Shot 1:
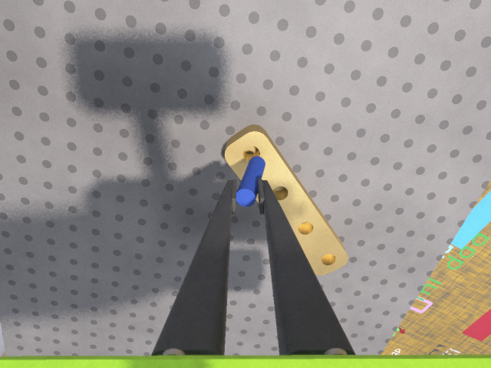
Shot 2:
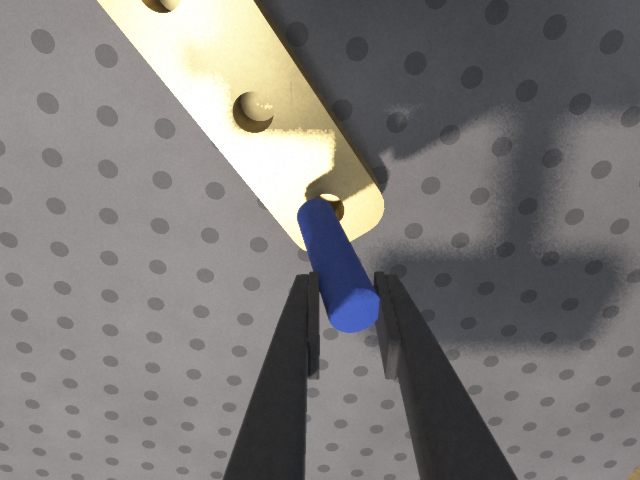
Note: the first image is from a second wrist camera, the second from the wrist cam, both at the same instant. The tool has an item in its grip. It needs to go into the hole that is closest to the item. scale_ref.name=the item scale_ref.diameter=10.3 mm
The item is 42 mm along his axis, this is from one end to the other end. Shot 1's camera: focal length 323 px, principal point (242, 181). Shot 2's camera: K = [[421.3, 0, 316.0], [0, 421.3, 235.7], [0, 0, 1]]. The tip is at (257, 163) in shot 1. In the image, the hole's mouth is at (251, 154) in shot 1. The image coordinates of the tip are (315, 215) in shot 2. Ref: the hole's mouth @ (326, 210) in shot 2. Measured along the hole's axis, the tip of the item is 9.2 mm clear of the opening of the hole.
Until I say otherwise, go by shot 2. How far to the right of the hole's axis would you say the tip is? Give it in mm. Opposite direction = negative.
-3.2
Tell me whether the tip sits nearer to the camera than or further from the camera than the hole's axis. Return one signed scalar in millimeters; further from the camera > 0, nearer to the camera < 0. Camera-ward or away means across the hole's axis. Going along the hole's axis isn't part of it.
-2.9
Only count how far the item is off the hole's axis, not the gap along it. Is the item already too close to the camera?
Yes
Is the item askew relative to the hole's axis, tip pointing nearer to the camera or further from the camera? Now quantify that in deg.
0°
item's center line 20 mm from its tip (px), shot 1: (252, 178)
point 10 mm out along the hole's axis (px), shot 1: (251, 160)
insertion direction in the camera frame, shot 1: [0.00, -0.45, 0.89]
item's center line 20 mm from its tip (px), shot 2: (330, 252)
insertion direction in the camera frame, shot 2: [0.00, -0.48, 0.88]
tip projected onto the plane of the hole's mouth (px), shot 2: (315, 202)
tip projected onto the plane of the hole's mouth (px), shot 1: (256, 158)
